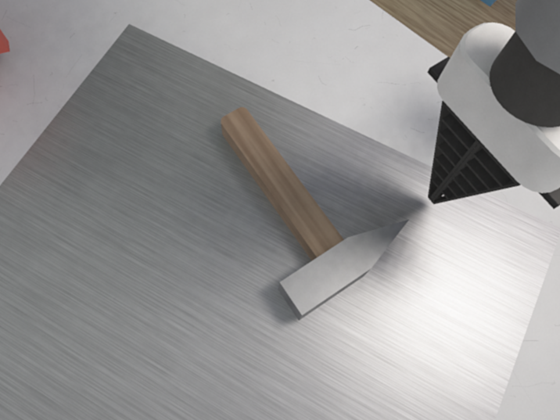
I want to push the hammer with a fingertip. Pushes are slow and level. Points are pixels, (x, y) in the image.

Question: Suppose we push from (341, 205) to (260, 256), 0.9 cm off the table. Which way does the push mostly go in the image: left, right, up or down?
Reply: left

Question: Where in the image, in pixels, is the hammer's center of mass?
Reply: (332, 262)

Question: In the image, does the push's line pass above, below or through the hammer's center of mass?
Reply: Above it

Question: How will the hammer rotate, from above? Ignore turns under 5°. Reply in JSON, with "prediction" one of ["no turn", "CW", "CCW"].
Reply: {"prediction": "CCW"}
